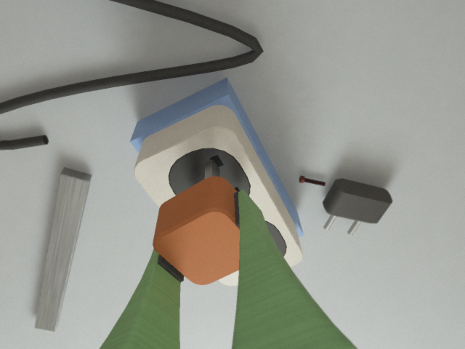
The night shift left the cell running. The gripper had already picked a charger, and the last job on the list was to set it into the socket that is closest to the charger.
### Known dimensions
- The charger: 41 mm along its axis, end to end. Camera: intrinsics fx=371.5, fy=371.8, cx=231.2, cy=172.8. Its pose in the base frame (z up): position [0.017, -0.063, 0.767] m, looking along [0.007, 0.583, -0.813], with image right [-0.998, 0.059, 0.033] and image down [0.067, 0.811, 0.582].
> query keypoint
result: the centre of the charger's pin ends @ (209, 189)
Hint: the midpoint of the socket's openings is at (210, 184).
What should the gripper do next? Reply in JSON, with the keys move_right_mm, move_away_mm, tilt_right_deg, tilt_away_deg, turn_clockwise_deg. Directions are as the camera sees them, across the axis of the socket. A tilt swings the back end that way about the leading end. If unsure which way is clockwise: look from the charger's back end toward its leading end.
{"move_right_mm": 0.1, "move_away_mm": 0.2, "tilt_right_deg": 0, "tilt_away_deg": 0, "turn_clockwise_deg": 7}
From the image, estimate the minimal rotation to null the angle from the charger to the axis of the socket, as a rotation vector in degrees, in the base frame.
[0, 0, 0]
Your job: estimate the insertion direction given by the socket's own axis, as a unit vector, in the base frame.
[0.00, 0.00, -1.00]
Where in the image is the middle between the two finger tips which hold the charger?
(208, 222)
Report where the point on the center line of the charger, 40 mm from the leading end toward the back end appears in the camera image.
(208, 248)
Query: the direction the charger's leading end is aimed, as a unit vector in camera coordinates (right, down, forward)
[-0.03, -0.58, 0.82]
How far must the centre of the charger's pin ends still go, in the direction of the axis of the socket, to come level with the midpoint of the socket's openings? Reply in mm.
4 mm
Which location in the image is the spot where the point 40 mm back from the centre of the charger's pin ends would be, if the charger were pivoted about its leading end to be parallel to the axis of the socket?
(208, 249)
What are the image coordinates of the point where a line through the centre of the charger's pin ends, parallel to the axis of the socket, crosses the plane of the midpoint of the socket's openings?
(209, 184)
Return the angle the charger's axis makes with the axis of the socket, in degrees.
0 degrees
